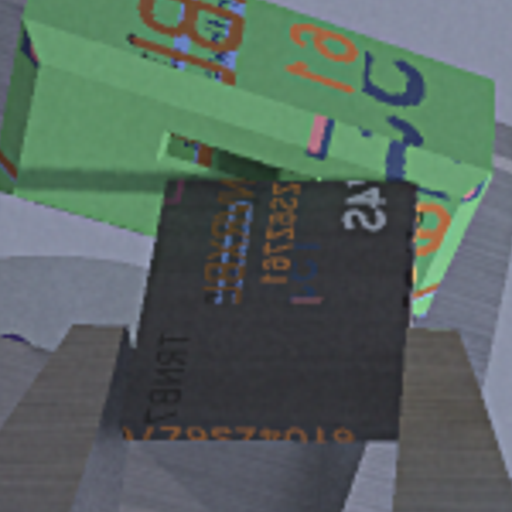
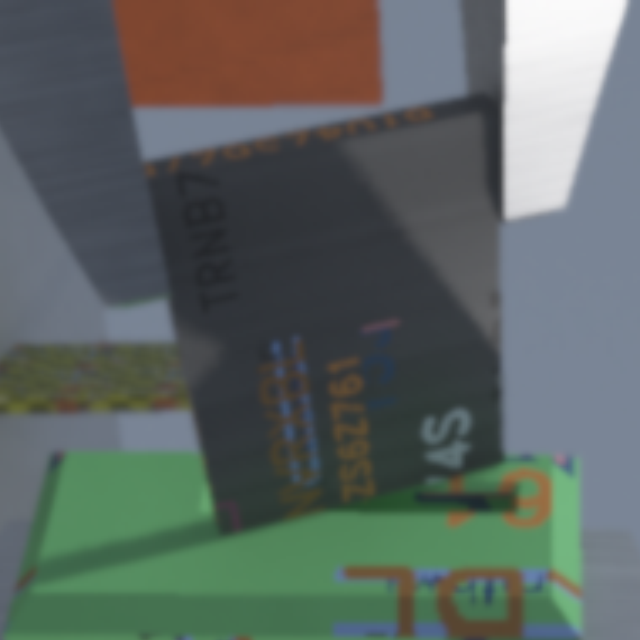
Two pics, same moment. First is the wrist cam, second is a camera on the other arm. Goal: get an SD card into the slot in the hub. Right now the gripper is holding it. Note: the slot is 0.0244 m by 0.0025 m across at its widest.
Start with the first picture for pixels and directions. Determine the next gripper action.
Roll the SD card 21° clockwise, as seen from its tail end. Then slide it straight in.
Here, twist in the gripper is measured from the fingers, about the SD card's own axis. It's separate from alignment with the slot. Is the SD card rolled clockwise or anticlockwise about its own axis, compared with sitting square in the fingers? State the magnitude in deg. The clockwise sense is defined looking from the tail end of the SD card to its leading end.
0°
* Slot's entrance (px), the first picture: (292, 188)
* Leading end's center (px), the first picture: (293, 188)
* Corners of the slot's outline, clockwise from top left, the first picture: (169, 138), (417, 216), (408, 235), (163, 158)
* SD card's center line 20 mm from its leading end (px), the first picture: (275, 334)
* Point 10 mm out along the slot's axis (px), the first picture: (284, 258)
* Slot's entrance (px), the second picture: (361, 496)
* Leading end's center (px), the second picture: (362, 493)
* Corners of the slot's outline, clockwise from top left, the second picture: (212, 483), (511, 486), (511, 508), (208, 505)
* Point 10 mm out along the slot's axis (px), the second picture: (350, 399)
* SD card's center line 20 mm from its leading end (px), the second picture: (338, 286)
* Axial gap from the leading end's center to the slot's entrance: 0 mm
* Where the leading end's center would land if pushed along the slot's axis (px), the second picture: (362, 494)
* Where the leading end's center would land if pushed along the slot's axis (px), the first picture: (294, 186)
